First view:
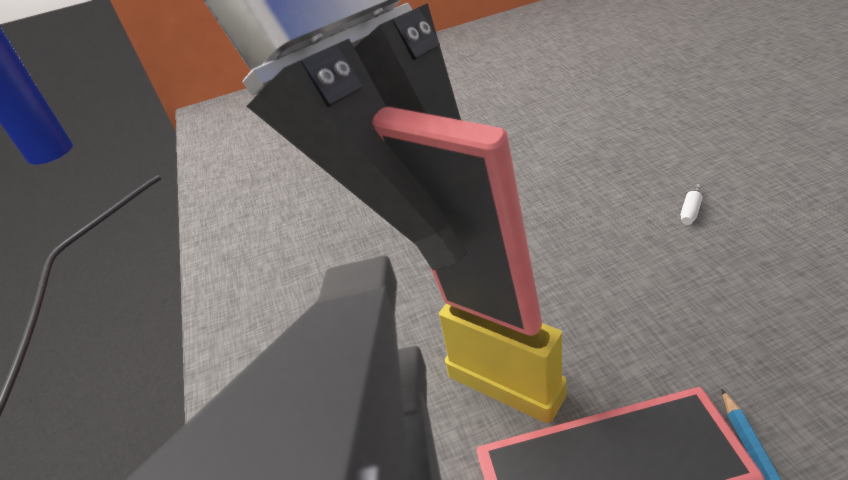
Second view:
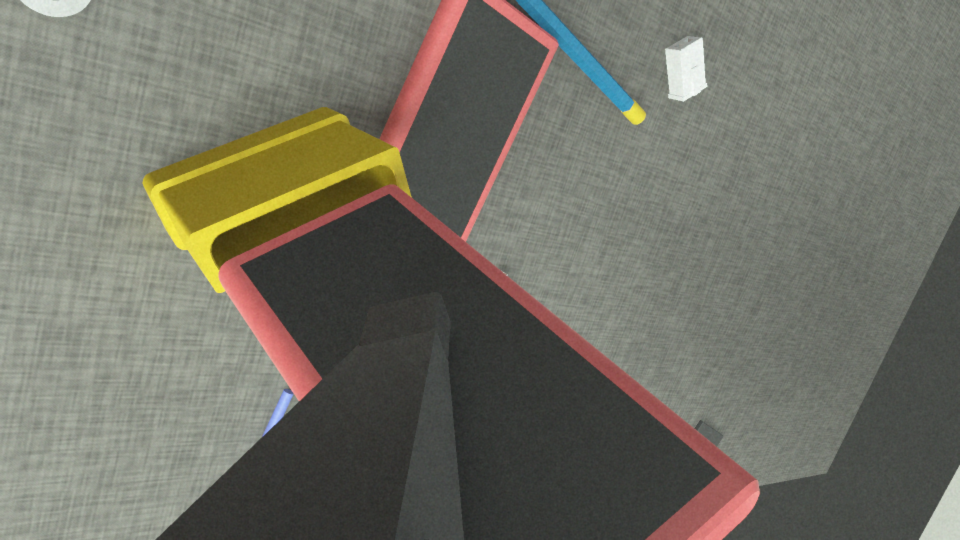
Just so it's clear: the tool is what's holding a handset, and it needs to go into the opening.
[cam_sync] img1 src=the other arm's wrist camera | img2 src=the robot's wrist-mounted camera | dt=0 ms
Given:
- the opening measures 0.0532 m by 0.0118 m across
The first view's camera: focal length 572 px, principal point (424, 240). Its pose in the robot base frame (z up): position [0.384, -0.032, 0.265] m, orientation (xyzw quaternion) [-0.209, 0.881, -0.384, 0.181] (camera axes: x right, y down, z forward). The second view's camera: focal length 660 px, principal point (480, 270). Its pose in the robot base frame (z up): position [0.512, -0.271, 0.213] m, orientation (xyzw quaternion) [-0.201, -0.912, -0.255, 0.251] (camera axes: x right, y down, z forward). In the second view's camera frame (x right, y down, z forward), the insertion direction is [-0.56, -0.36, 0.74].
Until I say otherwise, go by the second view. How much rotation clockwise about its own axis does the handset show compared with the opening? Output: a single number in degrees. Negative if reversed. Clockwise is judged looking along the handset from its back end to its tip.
-1
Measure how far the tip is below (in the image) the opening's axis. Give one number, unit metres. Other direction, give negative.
0.0018
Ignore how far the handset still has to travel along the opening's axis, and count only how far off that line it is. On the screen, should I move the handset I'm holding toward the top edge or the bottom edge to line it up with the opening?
top
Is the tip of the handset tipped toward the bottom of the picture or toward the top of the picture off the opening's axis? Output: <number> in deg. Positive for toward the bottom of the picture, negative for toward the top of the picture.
-10
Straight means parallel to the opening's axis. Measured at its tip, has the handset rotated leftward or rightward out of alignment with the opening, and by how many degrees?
Leftward, 3°
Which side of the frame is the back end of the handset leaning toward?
Right
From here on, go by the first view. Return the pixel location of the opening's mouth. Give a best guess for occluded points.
(497, 322)
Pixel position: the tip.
(490, 311)
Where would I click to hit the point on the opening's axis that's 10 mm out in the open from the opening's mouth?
(496, 308)
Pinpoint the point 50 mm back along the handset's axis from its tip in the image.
(471, 246)
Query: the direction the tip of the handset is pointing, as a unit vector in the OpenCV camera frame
[0.25, 0.63, 0.73]
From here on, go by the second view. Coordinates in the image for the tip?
(314, 234)
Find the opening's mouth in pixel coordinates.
(310, 217)
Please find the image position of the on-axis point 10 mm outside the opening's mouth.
(325, 229)
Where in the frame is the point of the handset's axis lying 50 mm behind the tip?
(417, 345)
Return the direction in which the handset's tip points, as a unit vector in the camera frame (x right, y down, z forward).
[-0.59, -0.50, 0.63]
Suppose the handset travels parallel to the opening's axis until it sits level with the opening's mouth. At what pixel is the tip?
(304, 225)
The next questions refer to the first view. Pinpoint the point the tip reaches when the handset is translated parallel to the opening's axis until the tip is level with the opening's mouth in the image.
(492, 322)
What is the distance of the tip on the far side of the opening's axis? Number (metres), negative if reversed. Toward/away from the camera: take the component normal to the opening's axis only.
0.0004
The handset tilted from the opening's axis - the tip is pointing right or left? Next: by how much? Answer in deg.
right, 5 deg
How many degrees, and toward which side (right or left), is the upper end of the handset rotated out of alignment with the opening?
5° to the left
